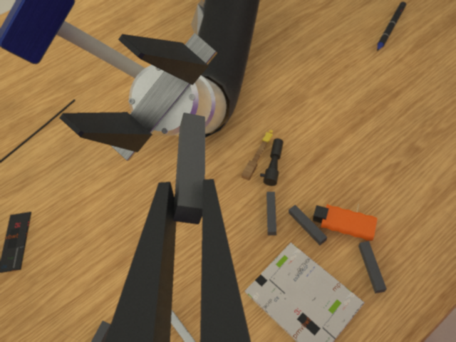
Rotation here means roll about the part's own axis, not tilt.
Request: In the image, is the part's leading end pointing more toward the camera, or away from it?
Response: Away
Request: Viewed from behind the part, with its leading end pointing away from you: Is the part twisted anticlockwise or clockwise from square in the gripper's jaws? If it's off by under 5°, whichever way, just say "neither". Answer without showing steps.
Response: Clockwise
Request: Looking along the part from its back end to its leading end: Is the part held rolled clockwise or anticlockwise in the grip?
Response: Clockwise
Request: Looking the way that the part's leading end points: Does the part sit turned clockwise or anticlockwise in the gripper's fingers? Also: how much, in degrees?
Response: 19° clockwise
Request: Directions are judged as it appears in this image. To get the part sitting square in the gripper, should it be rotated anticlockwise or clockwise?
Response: Anticlockwise
